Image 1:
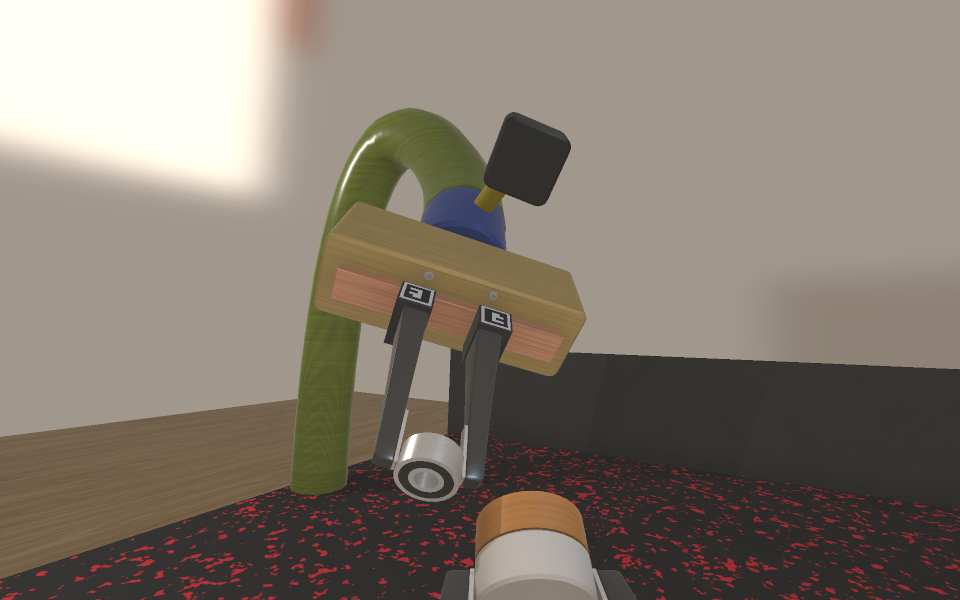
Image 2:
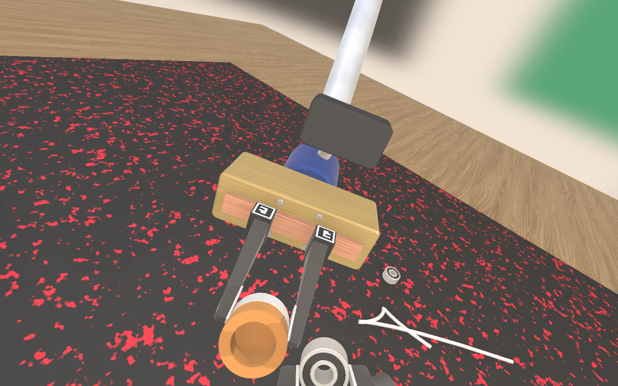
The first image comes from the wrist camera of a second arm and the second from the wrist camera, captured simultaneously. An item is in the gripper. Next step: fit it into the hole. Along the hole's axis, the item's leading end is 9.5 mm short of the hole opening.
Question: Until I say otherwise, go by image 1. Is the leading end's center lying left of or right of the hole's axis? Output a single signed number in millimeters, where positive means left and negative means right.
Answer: 32.7
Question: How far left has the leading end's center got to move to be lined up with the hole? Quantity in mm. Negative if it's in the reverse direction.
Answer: -32.7
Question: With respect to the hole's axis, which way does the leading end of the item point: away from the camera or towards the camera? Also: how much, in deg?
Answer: 1° away
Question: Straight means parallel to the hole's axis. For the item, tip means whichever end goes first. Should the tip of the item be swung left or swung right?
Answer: It should be swung right.
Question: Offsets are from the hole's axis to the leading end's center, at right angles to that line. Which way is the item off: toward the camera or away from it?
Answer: Toward the camera, 7.8 mm.
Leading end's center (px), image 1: (425, 480)
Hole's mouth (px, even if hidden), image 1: (529, 525)
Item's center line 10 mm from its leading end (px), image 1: (432, 454)
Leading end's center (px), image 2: (324, 361)
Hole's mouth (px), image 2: (253, 344)
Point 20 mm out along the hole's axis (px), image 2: (245, 370)
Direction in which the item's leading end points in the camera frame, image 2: [0.04, 0.05, 1.00]
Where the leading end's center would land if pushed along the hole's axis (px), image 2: (322, 349)
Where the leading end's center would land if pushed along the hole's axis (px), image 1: (421, 507)
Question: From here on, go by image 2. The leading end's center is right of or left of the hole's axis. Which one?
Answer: Right
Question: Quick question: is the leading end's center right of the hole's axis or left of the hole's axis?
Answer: Right
